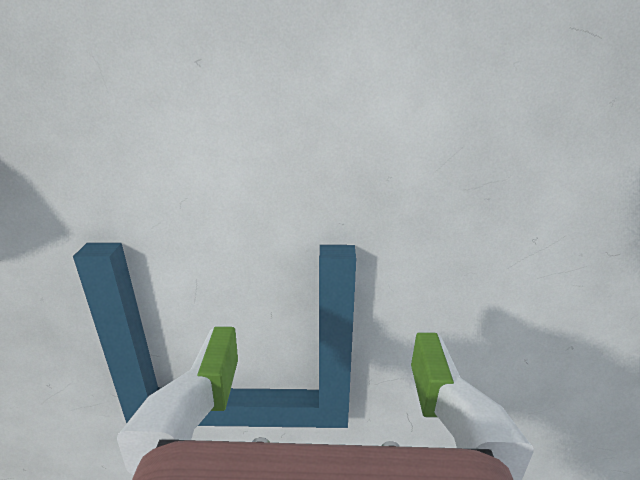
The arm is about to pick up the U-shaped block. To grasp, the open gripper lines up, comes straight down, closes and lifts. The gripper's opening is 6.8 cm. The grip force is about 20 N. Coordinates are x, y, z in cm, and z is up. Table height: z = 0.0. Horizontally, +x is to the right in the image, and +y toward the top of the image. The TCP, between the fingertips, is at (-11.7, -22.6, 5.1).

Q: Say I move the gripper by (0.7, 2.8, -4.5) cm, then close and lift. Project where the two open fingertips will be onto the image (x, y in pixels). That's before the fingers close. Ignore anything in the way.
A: (265, 227) and (417, 231)

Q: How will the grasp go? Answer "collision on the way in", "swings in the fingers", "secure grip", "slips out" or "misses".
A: misses
